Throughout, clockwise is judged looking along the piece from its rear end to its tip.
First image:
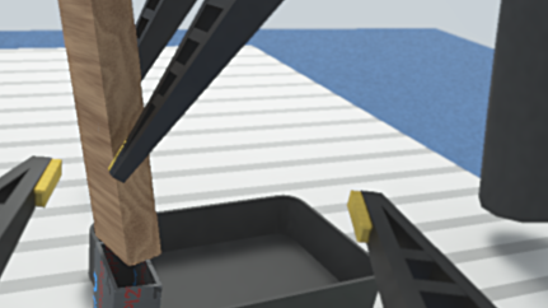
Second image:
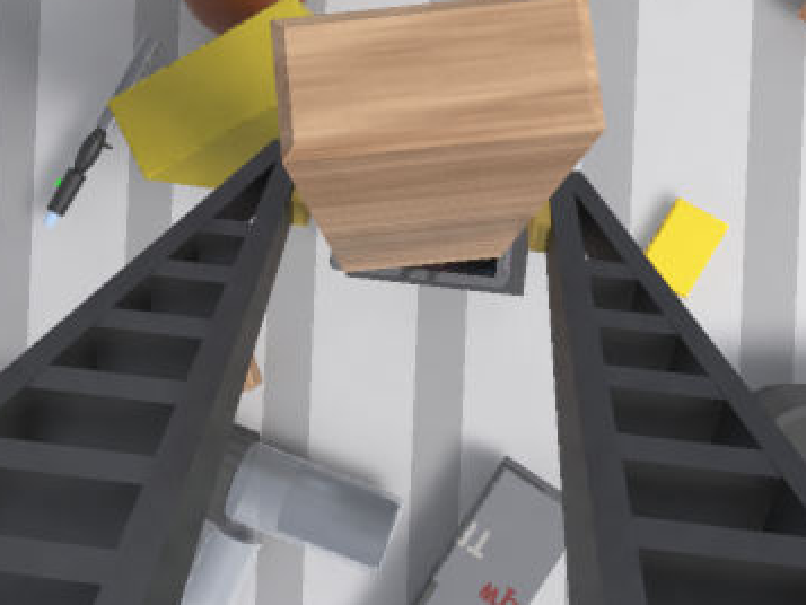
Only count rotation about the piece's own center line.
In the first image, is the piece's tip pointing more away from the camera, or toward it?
Away
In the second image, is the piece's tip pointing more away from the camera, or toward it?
Away
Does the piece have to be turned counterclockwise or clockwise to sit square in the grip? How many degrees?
Clockwise, 12°
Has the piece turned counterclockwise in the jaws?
Yes
